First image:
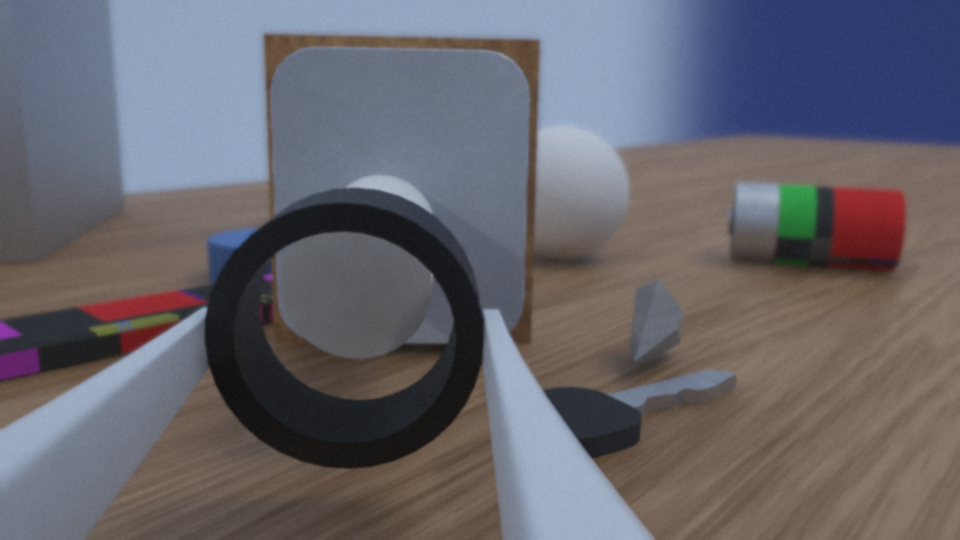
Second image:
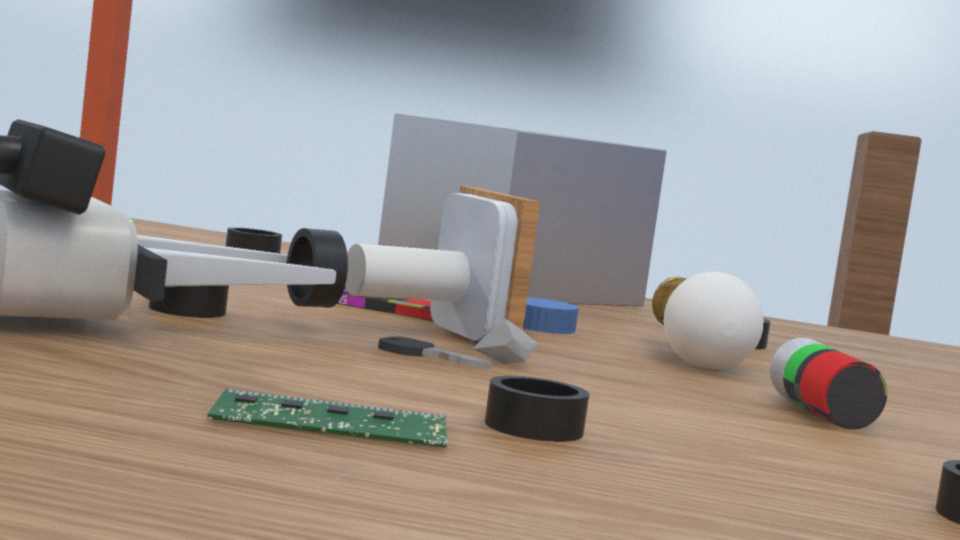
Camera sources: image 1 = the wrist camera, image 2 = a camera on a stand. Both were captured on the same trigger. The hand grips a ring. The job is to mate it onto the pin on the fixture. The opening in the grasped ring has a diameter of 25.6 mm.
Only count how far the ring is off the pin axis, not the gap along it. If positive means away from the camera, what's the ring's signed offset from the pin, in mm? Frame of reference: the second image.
-1 mm
